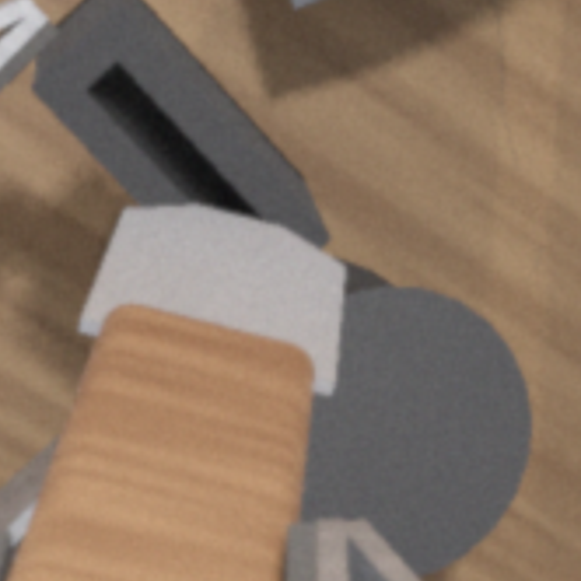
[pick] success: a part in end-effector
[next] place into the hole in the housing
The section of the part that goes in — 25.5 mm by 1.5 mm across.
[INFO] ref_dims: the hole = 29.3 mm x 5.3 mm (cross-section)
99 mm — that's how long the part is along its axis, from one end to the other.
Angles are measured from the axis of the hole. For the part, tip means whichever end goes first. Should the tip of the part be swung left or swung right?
It should be swung left.

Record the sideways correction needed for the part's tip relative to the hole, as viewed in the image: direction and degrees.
Left, 9°

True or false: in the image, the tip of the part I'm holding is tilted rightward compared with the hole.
True

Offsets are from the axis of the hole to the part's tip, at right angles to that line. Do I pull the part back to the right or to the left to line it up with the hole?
left

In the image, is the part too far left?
No

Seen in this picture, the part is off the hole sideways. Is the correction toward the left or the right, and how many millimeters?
Toward the left, 5.7 mm

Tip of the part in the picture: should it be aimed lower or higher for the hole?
lower

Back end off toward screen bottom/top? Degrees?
Toward screen bottom, 6°

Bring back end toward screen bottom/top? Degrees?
Toward screen top, 6°

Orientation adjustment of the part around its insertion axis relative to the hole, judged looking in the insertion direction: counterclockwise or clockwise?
clockwise

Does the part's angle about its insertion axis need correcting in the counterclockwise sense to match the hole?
No.

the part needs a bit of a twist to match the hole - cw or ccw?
cw

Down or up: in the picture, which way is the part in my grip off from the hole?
down

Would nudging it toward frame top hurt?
No

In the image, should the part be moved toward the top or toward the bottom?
Top
